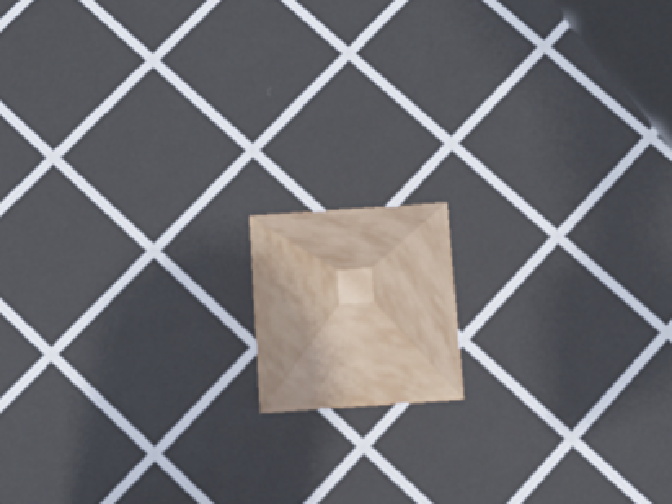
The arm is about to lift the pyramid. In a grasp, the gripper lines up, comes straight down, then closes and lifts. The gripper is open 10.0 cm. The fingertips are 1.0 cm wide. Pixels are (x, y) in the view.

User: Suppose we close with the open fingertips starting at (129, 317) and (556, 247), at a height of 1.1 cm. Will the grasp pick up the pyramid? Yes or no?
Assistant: No
